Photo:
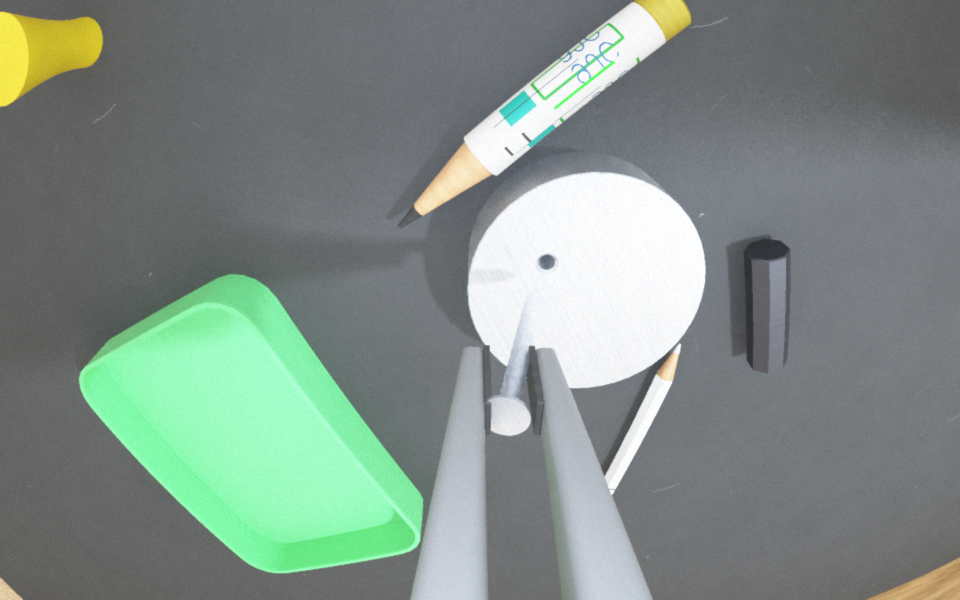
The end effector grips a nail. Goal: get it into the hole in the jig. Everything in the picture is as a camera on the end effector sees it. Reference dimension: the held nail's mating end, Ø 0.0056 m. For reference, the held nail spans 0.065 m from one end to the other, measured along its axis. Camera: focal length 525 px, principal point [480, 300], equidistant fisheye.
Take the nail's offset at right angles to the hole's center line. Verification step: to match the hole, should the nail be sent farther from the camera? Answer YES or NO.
NO
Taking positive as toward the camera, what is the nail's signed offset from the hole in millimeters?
-3 mm
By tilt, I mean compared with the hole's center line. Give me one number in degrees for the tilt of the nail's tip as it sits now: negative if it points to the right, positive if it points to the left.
-11.8°
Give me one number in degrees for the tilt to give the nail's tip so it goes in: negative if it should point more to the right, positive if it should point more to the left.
+11.8°
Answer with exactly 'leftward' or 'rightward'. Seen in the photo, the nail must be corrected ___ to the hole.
rightward
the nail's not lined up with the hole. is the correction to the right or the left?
to the right
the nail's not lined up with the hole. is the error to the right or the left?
to the left
